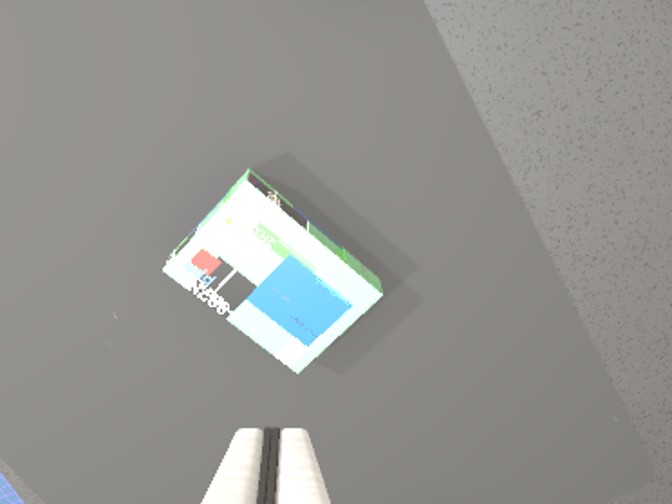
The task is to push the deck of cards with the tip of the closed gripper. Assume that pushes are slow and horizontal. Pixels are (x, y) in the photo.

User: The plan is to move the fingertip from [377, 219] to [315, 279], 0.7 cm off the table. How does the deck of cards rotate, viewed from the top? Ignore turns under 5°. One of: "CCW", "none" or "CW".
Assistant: CW
